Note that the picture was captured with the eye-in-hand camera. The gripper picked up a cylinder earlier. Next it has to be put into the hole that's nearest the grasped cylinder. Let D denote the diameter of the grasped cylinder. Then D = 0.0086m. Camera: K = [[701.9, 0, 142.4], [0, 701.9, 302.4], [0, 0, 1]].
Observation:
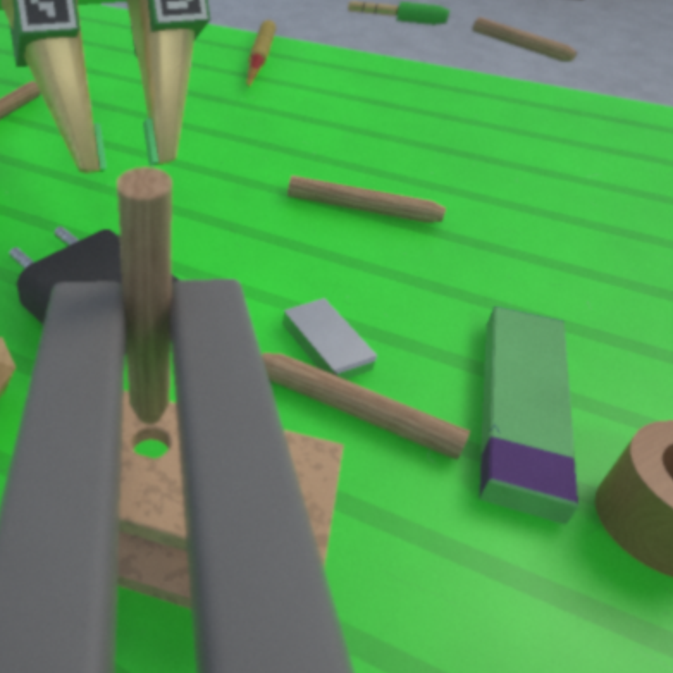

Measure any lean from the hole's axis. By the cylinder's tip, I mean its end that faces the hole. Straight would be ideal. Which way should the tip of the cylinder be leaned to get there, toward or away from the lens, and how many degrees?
Toward the lens, 3.0°
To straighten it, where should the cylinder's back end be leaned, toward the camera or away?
It should be leaned away from the camera.
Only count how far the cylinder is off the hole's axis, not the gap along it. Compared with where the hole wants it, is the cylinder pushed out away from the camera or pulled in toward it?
Pulled in
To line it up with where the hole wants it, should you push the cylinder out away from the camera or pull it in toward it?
Push out
